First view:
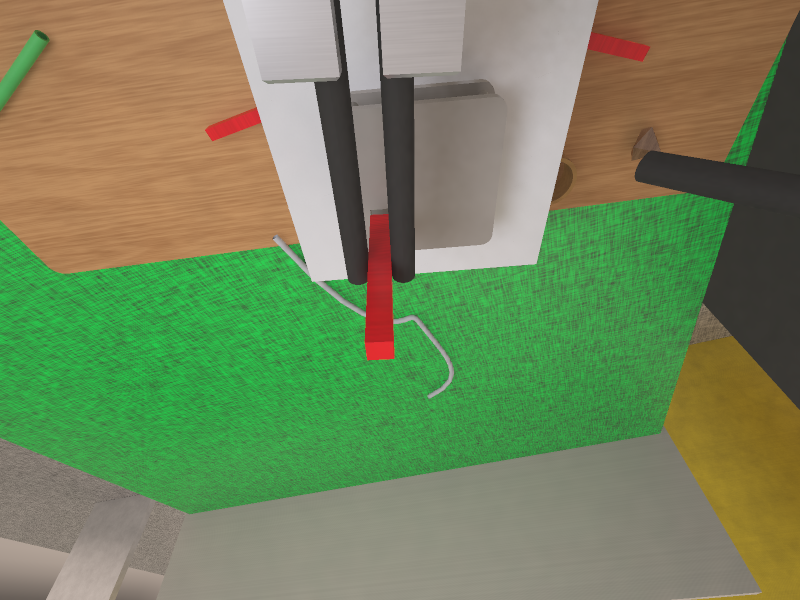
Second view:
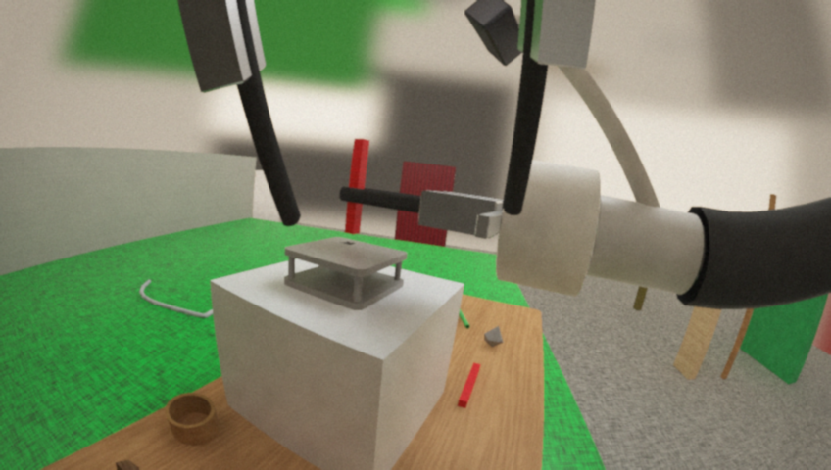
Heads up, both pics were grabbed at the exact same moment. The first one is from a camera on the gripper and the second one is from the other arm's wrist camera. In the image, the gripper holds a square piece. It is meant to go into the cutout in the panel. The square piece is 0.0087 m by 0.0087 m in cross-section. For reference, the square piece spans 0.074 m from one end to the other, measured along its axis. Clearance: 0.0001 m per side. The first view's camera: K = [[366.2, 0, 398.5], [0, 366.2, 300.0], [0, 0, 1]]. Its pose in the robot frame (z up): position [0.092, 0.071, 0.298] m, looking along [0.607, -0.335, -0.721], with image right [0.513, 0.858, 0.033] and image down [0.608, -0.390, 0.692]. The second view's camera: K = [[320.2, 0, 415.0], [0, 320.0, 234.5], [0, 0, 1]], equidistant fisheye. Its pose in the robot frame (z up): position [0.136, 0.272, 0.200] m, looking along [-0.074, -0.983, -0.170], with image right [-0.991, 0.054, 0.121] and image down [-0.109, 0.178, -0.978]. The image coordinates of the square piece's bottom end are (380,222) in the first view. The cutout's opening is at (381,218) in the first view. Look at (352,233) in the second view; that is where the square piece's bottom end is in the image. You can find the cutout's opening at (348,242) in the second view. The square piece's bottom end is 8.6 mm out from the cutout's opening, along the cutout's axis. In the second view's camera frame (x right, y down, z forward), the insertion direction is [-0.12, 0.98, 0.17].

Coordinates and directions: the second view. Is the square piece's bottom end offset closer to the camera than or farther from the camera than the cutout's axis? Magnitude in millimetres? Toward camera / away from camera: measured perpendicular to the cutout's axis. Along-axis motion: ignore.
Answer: 2 mm closer
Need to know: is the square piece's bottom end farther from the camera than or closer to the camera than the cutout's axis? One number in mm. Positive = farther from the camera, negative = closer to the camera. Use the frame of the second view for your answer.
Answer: -2
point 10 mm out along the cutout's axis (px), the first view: (381,229)
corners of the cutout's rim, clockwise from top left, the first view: (370,210), (389,208), (391,225), (372,226)
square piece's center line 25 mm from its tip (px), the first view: (380,255)
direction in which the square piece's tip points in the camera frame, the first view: [-0.03, -0.69, 0.72]
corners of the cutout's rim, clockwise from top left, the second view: (340,242), (347,241), (356,243), (349,244)
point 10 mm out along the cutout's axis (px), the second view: (349,230)
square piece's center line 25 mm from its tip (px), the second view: (355,201)
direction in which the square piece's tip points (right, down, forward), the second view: [-0.12, 0.98, 0.17]
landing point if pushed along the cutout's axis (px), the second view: (351,243)
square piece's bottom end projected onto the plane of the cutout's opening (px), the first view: (380,212)
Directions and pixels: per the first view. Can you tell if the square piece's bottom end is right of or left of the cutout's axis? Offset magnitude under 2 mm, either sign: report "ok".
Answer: ok
